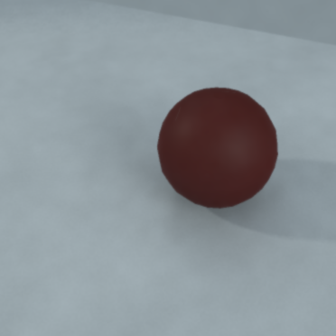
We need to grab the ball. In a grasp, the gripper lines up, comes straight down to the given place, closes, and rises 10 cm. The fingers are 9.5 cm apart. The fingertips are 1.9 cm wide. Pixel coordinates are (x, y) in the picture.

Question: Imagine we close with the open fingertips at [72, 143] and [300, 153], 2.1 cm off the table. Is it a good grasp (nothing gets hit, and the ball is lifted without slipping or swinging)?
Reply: Yes
